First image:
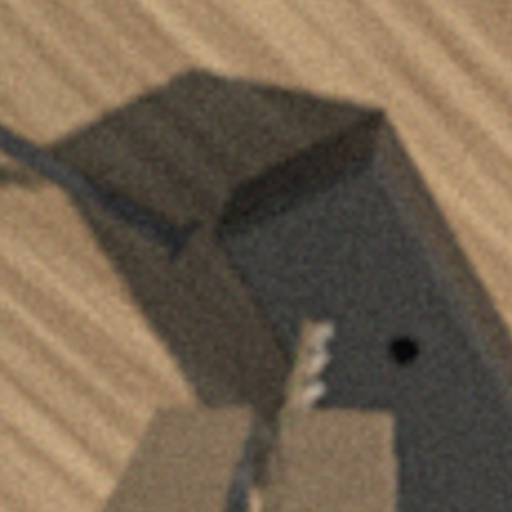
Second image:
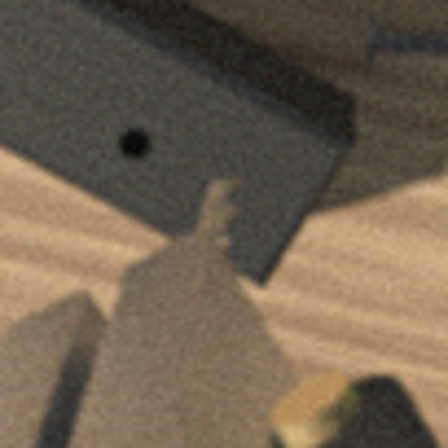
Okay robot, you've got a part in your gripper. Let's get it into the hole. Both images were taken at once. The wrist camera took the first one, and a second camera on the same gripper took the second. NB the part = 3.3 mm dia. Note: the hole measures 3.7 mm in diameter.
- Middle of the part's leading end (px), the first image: [319, 325]
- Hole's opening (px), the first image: [403, 350]
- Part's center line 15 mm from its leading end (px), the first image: [307, 380]
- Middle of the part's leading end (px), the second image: [224, 185]
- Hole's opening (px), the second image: [134, 144]
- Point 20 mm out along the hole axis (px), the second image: [110, 209]
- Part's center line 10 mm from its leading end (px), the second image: [216, 219]
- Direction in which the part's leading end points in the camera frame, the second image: [-0.06, -0.32, 0.94]
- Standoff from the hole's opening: 9.4 mm
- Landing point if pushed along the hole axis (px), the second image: [230, 155]
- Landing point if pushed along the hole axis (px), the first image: [325, 295]
